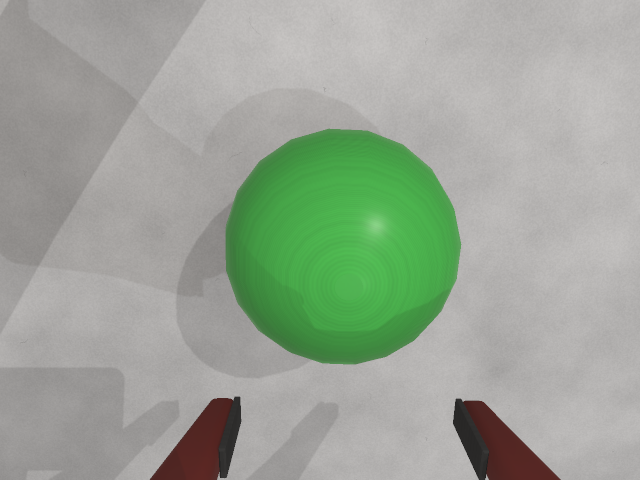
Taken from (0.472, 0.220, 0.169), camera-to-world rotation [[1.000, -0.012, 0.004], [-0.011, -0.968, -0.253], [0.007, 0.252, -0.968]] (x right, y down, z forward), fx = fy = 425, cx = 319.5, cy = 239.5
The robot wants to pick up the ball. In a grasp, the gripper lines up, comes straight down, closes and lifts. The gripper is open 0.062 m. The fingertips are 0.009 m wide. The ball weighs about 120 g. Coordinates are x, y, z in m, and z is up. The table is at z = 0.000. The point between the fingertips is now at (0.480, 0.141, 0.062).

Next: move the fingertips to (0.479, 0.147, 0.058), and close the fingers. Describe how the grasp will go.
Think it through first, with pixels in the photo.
Open fingertips: (239, 382) and (448, 384)
Their height above the table: 0.058 m
Way in: clear.
Between the pads: nothing. They close 0.002 m to the side of it.
Answer: The fingers miss it, and close on air.

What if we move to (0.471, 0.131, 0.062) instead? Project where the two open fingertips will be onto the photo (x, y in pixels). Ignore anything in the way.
(212, 436) and (421, 438)
